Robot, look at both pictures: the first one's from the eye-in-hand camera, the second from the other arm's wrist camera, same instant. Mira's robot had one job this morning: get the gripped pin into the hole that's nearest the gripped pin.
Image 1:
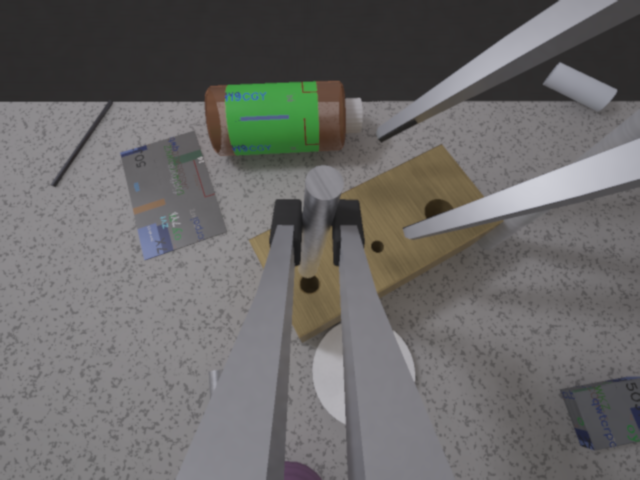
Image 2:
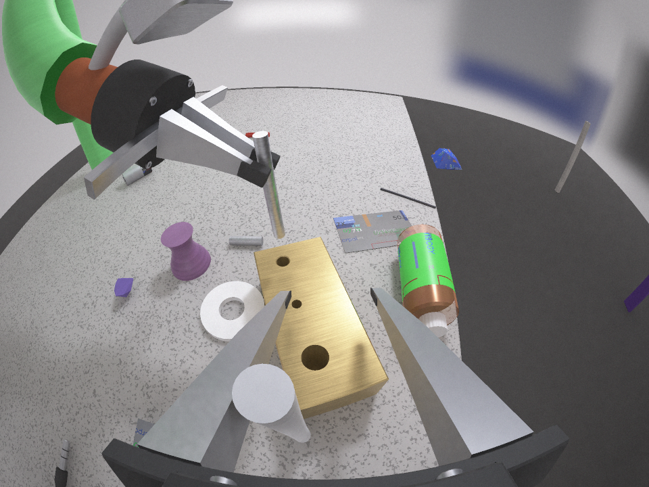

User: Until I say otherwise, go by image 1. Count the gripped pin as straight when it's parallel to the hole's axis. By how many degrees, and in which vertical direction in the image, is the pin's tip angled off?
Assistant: 2° up
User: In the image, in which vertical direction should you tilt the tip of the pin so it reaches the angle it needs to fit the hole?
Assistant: Down
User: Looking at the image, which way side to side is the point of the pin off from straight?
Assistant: Left
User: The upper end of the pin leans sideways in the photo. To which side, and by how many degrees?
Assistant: Right, 4°
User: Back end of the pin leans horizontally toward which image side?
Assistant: Right
